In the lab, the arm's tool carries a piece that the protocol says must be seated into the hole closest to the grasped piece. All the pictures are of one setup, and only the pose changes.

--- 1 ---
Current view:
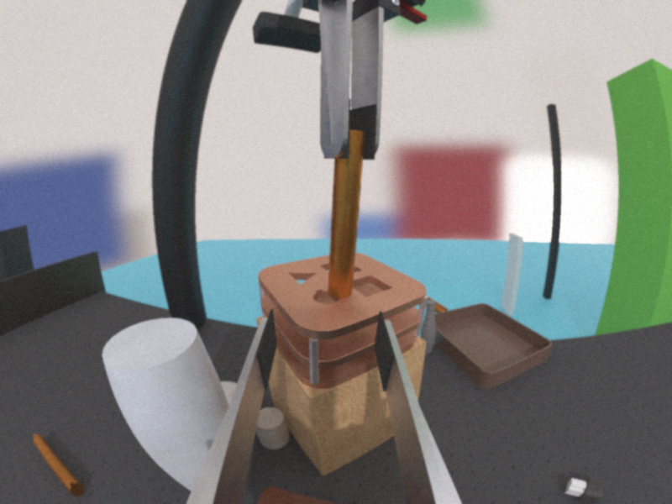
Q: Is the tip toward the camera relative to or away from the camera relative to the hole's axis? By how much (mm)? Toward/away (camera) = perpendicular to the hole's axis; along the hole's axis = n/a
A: 6.3 mm away

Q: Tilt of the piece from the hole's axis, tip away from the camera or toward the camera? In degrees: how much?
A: 3° away
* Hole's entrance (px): [326, 297]
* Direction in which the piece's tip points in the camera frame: [-0.05, 0.92, 0.38]

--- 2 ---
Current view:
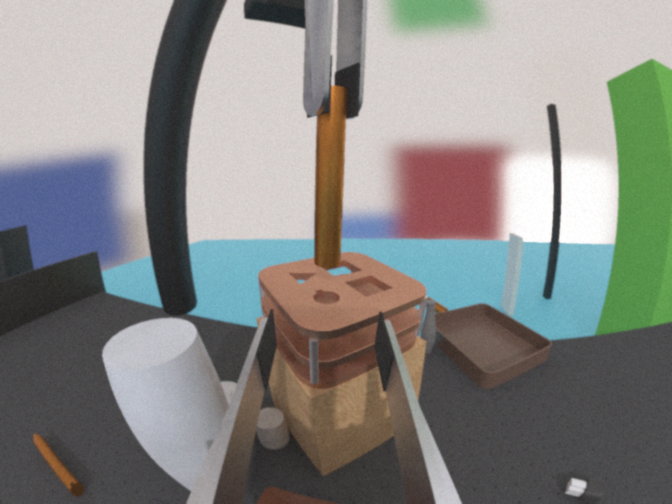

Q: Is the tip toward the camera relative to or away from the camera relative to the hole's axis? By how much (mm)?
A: 0.0 mm

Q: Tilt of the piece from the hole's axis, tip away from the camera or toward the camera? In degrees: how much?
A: 0°
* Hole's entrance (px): [326, 297]
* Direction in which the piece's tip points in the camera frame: [-0.03, 0.94, 0.34]

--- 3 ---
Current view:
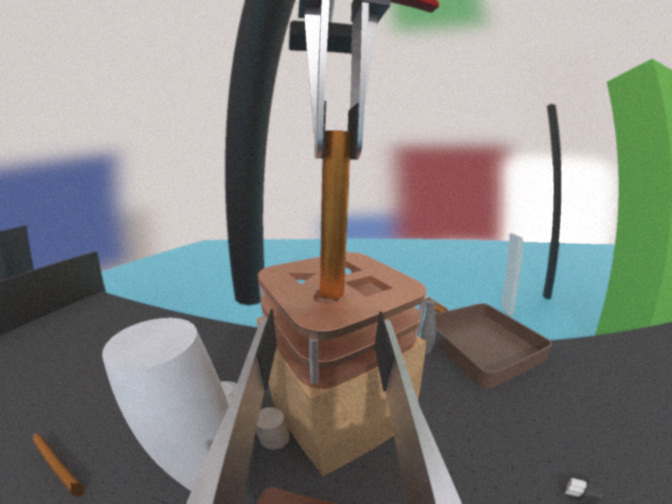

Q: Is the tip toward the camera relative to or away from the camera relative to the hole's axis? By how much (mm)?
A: 5.8 mm away

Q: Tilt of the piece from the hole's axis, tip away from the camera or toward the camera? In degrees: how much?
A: 0°
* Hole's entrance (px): [326, 297]
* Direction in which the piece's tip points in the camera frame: [-0.03, 0.94, 0.34]
